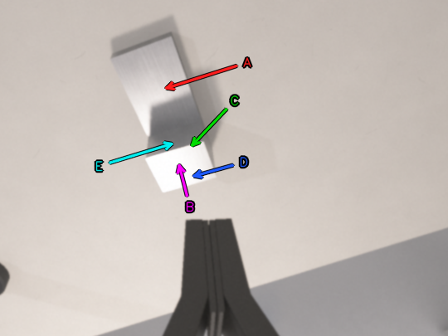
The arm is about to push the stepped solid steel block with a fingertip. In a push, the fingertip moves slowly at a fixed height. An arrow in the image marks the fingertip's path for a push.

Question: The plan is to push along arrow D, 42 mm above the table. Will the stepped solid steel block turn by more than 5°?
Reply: Yes.
